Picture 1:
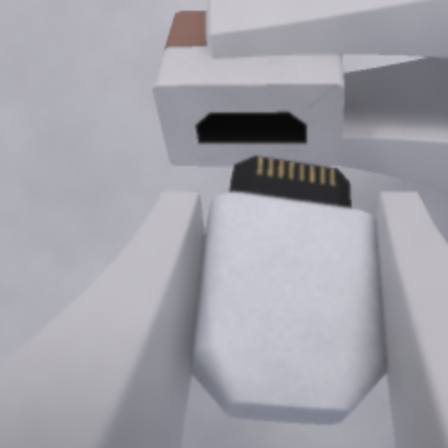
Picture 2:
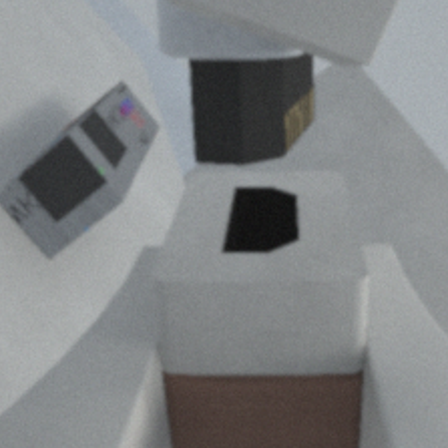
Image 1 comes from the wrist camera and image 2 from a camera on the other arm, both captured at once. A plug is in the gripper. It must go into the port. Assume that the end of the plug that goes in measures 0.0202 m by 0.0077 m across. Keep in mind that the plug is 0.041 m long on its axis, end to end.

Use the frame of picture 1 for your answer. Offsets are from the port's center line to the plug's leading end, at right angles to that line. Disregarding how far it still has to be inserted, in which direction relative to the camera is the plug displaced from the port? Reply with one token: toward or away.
toward

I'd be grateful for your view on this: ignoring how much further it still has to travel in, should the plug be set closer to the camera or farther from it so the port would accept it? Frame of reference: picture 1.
farther

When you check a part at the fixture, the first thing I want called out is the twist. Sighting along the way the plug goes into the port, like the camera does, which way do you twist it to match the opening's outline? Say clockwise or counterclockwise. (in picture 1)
counterclockwise

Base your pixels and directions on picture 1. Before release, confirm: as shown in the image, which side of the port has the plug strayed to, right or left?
Right

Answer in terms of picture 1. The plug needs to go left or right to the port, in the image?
Left
